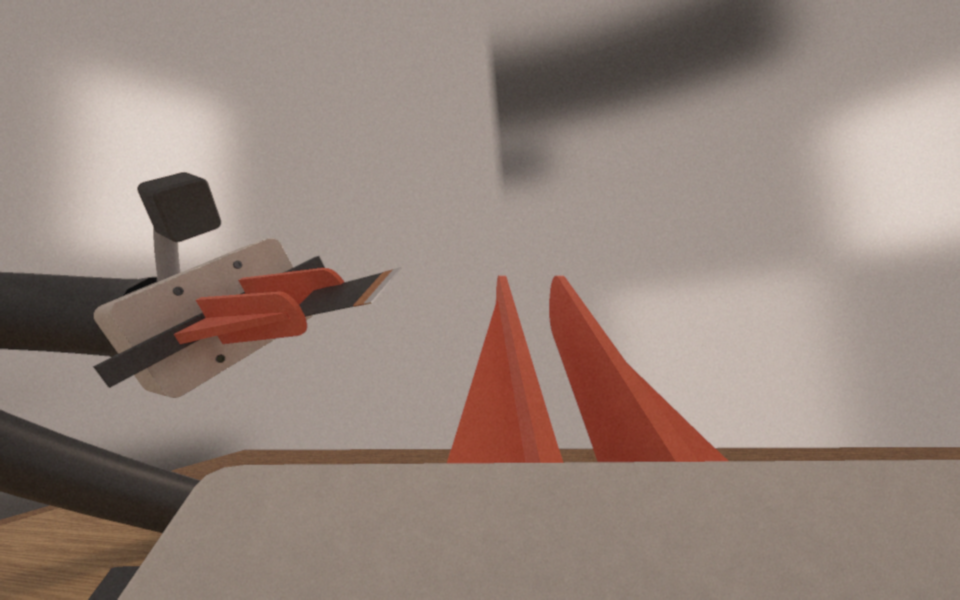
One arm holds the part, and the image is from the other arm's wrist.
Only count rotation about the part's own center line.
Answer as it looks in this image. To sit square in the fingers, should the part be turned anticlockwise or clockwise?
clockwise
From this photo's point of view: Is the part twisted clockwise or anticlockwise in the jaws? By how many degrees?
12° anticlockwise
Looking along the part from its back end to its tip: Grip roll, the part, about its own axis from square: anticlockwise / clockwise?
clockwise
